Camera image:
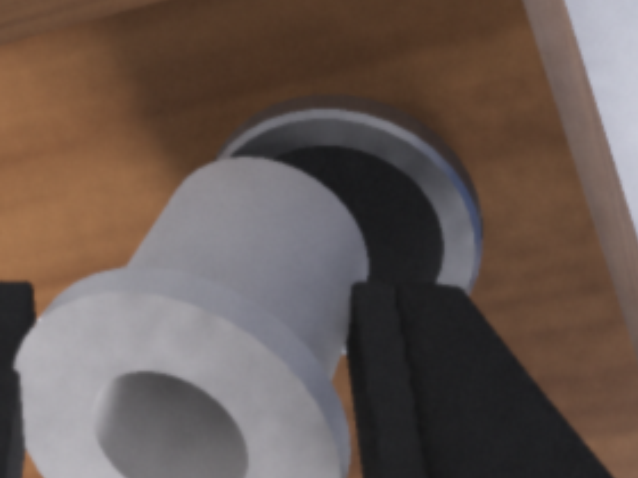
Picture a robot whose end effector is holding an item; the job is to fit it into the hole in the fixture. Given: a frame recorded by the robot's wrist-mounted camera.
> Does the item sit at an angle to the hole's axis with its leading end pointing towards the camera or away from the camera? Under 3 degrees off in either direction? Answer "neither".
Towards
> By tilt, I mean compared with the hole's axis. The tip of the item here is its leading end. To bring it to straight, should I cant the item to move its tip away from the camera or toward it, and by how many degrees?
Tip away from the camera, 4°
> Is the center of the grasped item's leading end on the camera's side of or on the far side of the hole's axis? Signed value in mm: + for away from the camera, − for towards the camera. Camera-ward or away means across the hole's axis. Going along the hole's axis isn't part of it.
0.8
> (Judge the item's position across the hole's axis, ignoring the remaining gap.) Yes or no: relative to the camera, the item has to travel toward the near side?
Yes
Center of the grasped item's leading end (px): [264, 249]
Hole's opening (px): [335, 240]
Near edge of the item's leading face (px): [284, 164]
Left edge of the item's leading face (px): [167, 212]
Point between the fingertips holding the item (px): [192, 310]
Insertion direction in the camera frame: [0.23, -0.33, 0.92]
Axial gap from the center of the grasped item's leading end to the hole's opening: 1.9 mm
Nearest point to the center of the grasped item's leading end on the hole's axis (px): [331, 257]
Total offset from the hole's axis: 4.1 mm
